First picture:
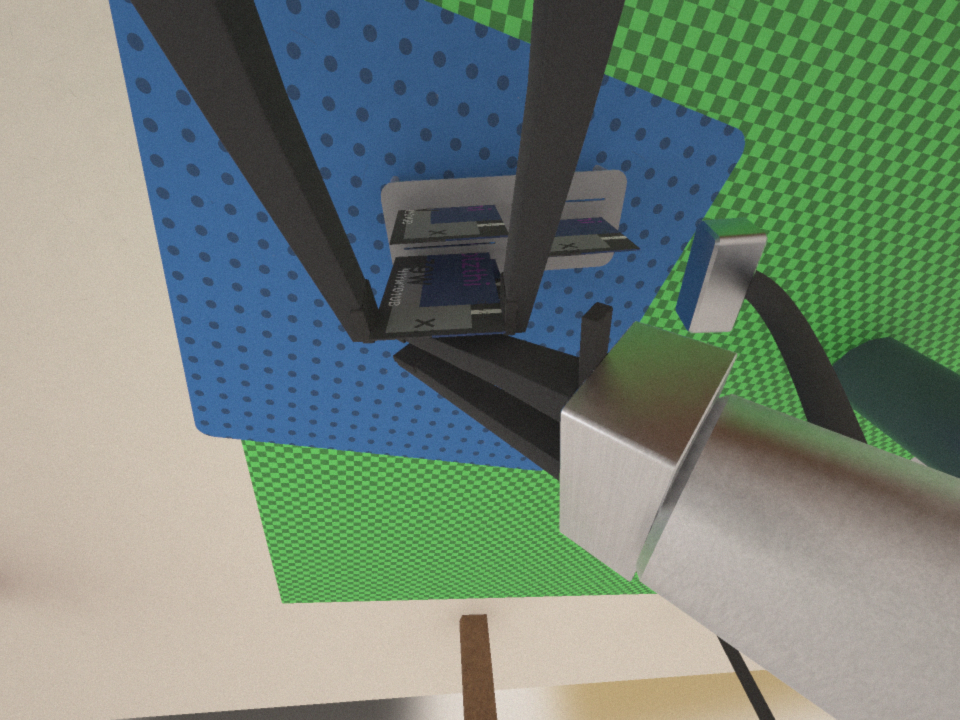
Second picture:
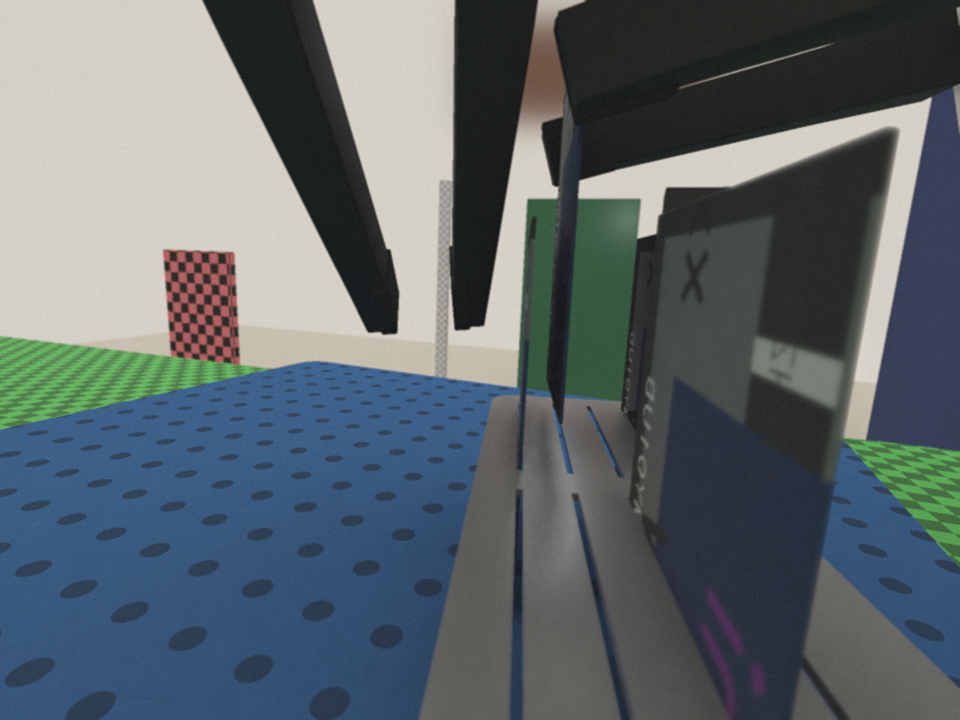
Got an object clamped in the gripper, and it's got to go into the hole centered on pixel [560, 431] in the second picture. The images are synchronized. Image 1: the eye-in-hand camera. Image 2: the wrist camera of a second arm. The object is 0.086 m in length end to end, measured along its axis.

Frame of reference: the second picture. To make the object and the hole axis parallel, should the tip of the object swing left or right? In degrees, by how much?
0°
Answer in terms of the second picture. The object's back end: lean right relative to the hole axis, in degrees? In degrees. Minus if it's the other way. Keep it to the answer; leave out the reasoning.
0
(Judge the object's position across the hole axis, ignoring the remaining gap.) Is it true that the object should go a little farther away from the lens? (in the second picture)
No
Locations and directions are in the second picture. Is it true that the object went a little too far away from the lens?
Yes
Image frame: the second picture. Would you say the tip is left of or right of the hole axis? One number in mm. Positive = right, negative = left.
-3
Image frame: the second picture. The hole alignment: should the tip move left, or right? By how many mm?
right, 3 mm
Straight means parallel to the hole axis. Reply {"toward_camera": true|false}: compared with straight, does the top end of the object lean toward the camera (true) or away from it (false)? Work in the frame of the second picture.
{"toward_camera": false}
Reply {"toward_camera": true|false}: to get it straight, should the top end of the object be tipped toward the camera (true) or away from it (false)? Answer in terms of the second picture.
{"toward_camera": true}
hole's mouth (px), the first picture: [449, 245]
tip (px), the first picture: [442, 255]
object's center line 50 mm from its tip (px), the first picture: [440, 294]
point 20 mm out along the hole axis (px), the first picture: [451, 258]
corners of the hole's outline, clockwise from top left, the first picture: [405, 247], [493, 241], [493, 244], [405, 250]
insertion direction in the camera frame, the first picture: [-0.10, -0.60, 0.80]
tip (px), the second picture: [552, 397]
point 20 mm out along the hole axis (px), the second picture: [566, 356]
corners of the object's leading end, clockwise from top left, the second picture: [546, 380], [549, 380], [562, 422], [558, 422]
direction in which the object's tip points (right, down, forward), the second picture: [-0.04, 0.99, 0.14]
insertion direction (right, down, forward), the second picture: [-0.04, 0.98, 0.19]
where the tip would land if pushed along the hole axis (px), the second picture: [550, 425]
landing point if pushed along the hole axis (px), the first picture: [442, 250]
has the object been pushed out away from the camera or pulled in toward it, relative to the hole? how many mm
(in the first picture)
pushed out away from the camera, 2 mm
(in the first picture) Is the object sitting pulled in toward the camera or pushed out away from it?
Pushed out away from the camera, 2 mm.
